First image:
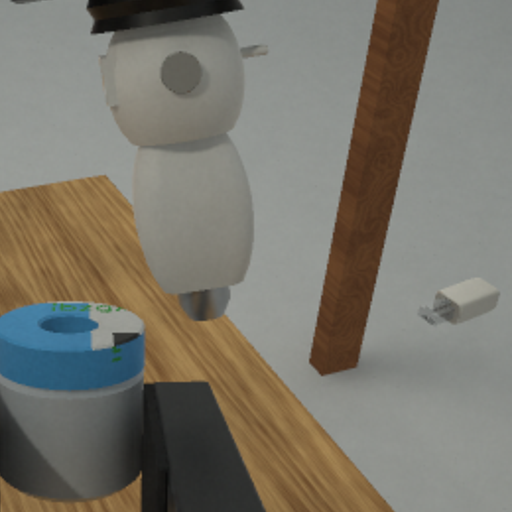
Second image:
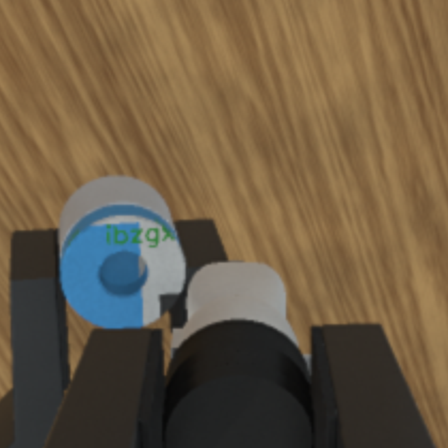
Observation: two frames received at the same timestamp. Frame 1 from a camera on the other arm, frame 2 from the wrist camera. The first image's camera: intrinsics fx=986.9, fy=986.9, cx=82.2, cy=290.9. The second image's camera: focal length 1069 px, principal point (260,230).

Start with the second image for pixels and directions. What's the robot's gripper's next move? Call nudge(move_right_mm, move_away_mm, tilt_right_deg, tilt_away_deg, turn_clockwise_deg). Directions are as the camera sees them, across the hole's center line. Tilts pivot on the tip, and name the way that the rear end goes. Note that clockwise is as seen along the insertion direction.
nudge(-19.1, -5.7, 9, 3, 0)
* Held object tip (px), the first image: (206,315)
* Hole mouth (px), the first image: (69,322)
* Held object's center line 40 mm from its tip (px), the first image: (168,34)
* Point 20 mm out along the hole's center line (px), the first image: (68,187)
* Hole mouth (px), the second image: (124,274)
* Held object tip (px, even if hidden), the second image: (236,274)
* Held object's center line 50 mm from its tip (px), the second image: (238,414)
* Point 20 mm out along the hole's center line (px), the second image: (132,323)
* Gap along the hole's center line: 1.4 mm
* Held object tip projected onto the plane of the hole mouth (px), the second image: (234,271)
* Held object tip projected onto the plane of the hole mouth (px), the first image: (206,324)
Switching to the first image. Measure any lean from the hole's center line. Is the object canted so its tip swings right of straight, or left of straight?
Right
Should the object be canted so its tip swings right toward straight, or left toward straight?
Left
